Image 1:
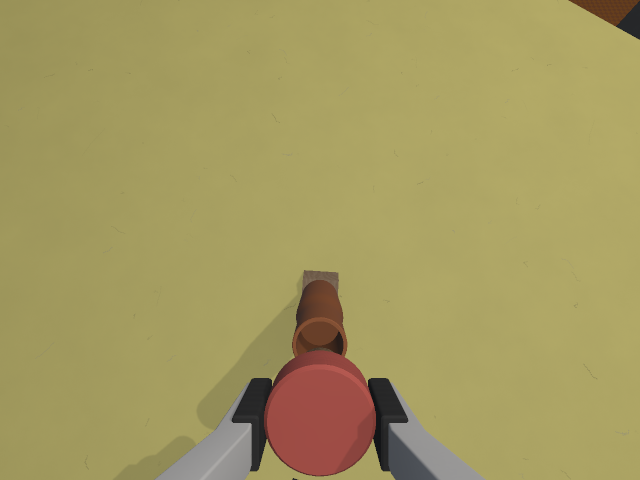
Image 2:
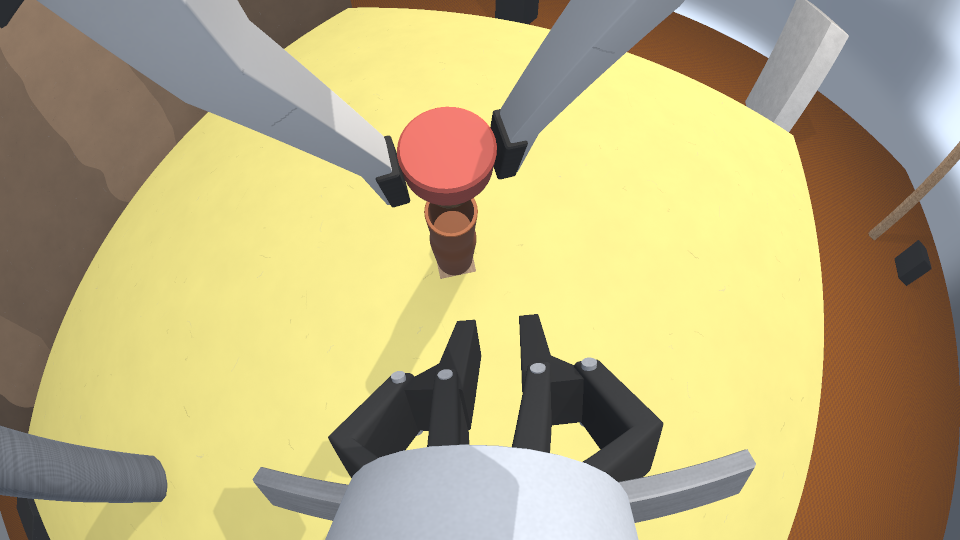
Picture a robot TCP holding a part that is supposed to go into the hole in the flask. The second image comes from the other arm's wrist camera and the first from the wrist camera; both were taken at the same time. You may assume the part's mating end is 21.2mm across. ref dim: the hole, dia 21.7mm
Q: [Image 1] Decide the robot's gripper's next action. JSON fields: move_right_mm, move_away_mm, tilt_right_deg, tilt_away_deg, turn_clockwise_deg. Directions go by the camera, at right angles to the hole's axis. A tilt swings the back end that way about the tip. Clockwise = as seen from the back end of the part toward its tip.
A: {"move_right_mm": -0.1, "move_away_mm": 0.0, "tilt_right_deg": 0, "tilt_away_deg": 0, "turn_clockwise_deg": 0}

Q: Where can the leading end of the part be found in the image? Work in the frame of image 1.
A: [319, 370]

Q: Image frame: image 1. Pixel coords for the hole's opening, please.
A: [319, 345]

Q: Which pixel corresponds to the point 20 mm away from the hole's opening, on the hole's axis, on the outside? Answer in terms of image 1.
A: [319, 361]

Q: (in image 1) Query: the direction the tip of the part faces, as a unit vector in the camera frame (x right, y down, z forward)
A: [0.00, 0.00, 1.00]

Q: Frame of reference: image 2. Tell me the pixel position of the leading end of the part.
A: [449, 188]

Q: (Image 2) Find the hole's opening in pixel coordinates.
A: [450, 210]

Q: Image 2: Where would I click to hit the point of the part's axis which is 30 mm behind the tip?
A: [447, 152]

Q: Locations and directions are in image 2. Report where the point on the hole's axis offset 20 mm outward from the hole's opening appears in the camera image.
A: [449, 196]

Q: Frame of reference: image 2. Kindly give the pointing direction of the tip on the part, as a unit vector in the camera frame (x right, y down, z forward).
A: [-0.06, 0.14, 0.99]

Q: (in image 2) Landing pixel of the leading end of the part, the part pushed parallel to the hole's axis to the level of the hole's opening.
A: [451, 210]

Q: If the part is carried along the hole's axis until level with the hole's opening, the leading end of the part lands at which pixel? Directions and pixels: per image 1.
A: [319, 345]
